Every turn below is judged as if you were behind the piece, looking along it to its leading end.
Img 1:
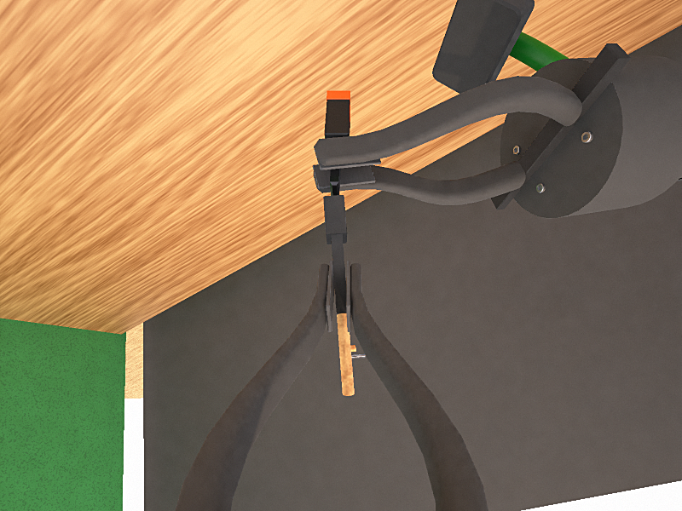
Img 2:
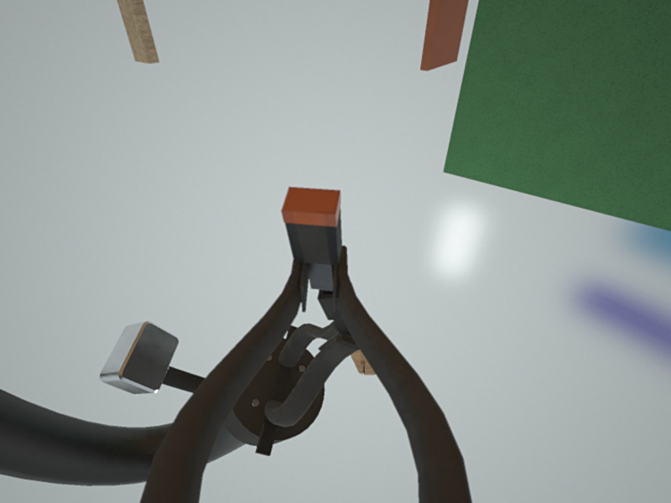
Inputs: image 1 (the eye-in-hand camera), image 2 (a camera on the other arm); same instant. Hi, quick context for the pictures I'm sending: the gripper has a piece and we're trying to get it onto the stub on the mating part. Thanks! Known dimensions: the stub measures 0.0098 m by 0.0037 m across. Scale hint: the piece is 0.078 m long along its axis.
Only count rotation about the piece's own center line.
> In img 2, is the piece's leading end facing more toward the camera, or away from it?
toward
